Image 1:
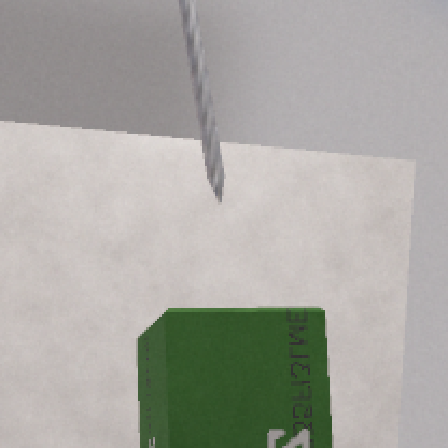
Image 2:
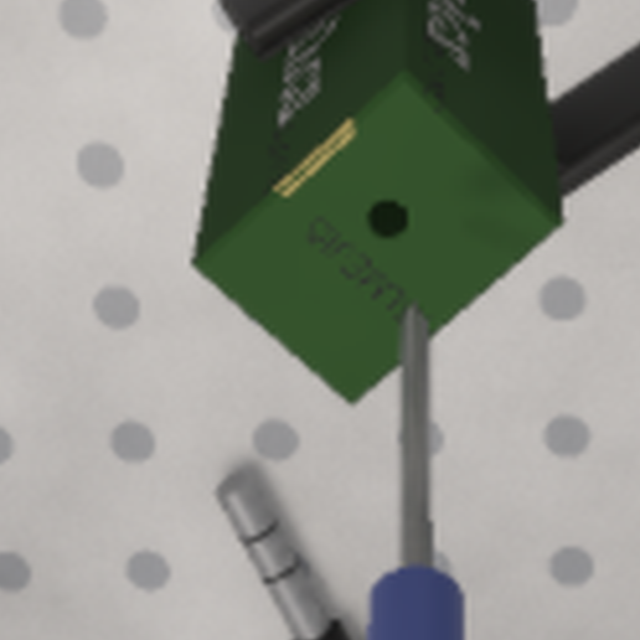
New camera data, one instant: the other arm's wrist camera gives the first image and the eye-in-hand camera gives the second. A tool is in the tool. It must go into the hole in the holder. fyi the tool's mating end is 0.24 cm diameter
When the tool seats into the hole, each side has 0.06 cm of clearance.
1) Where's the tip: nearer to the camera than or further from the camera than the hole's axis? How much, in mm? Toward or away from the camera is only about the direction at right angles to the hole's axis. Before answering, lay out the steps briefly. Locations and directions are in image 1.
Image 1: tip at (220,202), hole at (236,318)
Image 2: tip at (414,302), hole at (388,220)
Let g be the gap along the axis, d the offset away from image 1's camera, and s the offset to the right in image 1
s ≈ -1.4 mm
In image 1 it looks 15.8 mm out along the axis: 0.99 g - 0.13 d = 15.8
In image 2 it looks 2.3 mm across the axis (right is positive): -0.84 d - 0.55 s = 2.3
Solving: g = 15.7 mm, d = -1.8 mm
Answer: nearer, 1.8 mm
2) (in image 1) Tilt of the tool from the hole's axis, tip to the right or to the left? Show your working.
Tip at (220,202)
20 mm back along its center line: (197,65)
If it were straight, that would be at (214,60)
The difference has a component of 16.8 px to the left
At about 7.26 px/mm, that's 16.8 / 7.26 = 2.3 mm
Its rear end leans asin(2.3 / 20) = 7° that way, so its tip points to the right
Answer: right
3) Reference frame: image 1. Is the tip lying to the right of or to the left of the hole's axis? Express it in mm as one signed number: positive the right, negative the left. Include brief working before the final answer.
Tip at (220,202), hole at (236,318)
Gap along the axis ≈ 15.7 mm
Pushed straight in, it lands at (225,317)
Its miss has a component of 10.8 px to the left
Scale that way ≈ 7.47 px/mm
Offset = 10.8 / 7.47 = 1.4 mm
Answer: -1.4
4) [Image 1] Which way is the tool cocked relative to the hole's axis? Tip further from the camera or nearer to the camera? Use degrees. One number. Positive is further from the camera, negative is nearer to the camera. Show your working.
Tip at (220,202)
20 mm back along its center line: (197,65)
If it were straight, that would be at (214,60)
The difference has a component of 3.7 px further from the camera
At about 2.86 px/mm, that's 3.7 / 2.86 = 1.3 mm
Its rear end leans asin(1.3 / 20) = 4° that way, so its tip points nearer to the camera
Answer: -4
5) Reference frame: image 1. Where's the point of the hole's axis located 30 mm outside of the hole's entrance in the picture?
(226,104)
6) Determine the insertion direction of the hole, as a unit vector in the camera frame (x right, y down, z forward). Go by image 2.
[-0.02, -0.49, 0.87]
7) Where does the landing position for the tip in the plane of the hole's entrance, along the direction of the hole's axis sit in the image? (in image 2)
(414,223)
